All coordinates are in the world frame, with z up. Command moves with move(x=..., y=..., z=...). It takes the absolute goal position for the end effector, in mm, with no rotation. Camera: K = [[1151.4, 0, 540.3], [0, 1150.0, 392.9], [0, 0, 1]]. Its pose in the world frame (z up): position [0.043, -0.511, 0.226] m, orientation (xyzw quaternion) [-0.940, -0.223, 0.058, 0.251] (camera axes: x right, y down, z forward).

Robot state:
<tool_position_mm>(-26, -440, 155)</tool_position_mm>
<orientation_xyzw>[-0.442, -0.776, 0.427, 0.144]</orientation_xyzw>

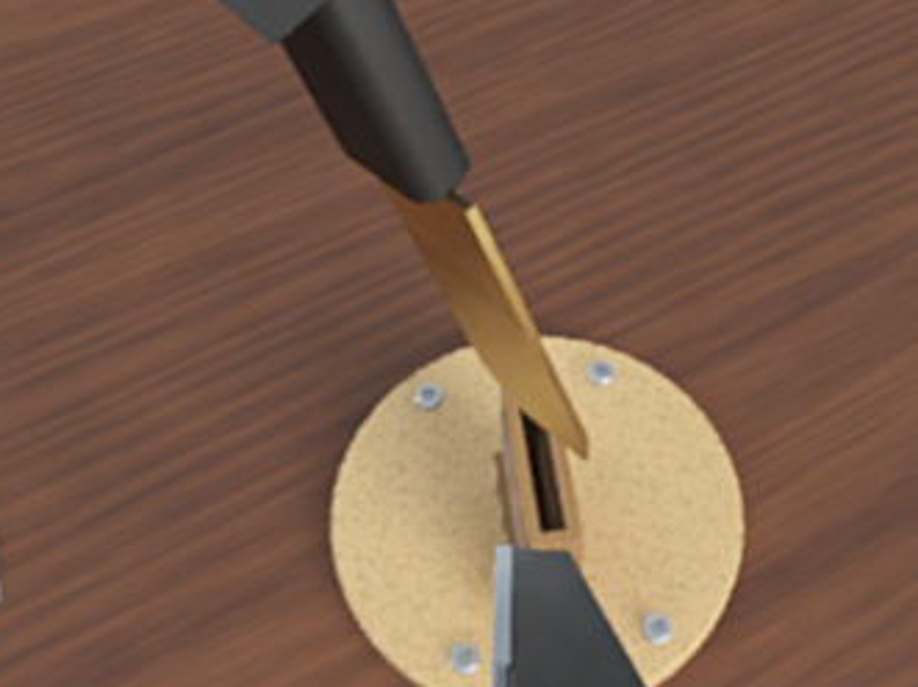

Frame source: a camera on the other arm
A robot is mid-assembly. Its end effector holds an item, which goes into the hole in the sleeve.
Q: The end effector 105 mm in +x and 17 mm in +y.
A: move(x=79, y=-423, z=155)

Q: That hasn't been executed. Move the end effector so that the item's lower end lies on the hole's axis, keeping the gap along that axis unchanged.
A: move(x=-31, y=-433, z=155)

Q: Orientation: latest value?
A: [-0.442, -0.776, 0.427, 0.144]
